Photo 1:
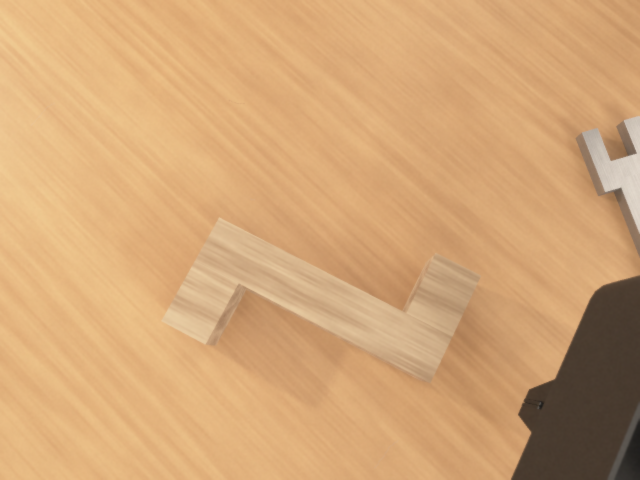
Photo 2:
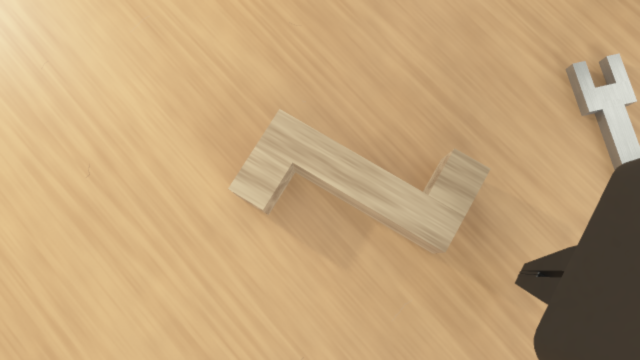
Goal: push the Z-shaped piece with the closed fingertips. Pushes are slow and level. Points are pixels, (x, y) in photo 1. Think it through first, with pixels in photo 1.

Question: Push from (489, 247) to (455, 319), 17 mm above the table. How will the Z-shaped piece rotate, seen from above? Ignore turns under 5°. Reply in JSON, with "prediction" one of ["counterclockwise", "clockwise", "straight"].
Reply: Center of mass: (322, 300)
Looking along the push, its line passes 59 mm left of the center of mass.
Pushing on the left turns it clockwise.
Answer: {"prediction": "clockwise"}
